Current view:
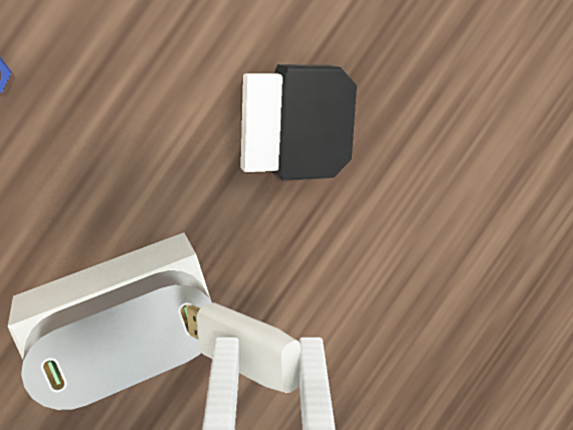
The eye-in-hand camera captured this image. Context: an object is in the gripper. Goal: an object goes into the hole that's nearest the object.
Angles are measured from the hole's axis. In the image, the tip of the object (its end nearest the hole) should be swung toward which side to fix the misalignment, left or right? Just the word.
right
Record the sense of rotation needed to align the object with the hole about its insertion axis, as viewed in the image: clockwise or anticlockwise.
anticlockwise
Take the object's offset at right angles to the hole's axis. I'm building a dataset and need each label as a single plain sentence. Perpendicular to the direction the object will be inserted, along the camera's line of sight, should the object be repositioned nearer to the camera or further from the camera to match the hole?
It should be repositioned further from the camera.
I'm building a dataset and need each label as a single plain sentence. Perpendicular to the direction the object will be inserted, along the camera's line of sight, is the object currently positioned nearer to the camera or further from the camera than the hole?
It is positioned nearer to the camera.
